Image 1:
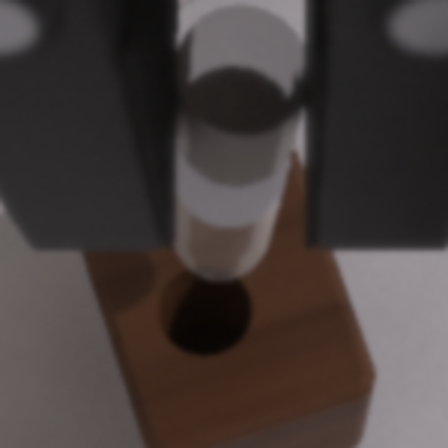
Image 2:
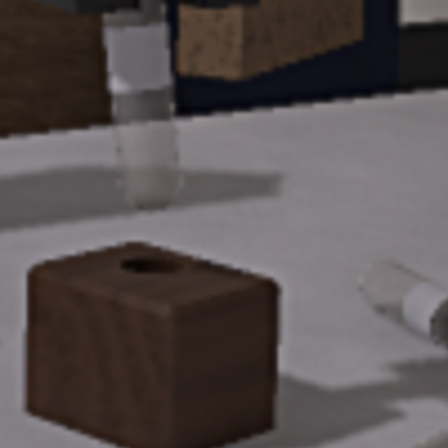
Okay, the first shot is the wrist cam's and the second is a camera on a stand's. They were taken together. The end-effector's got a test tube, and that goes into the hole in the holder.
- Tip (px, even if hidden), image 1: (218, 244)
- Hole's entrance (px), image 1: (205, 310)
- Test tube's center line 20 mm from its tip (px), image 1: (229, 165)
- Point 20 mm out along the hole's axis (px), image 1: (191, 229)
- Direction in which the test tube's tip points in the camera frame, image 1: [-0.10, 0.08, 0.99]
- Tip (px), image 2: (152, 210)
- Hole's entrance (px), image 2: (151, 265)
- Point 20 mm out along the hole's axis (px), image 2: (156, 134)
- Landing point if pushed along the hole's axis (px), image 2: (150, 271)
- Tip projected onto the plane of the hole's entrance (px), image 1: (222, 281)

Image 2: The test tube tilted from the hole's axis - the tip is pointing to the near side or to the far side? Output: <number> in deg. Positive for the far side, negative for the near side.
-2

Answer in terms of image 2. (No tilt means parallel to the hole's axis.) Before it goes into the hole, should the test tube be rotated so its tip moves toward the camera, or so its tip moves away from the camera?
It should be rotated so its tip moves away from the camera.

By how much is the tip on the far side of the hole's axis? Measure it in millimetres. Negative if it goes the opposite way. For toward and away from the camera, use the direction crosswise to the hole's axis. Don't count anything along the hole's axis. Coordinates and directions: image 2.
-3.6

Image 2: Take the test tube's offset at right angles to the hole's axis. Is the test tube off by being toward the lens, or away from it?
Toward the lens, 3.6 mm.

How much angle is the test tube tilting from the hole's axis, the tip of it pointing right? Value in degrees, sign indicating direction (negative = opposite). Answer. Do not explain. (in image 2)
+7

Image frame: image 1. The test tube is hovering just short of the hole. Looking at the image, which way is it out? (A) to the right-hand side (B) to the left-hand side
A

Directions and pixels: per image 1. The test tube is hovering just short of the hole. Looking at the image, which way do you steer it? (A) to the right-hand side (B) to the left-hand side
B

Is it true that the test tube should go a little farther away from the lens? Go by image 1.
No

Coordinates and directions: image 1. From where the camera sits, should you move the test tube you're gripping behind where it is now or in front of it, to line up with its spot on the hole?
In front
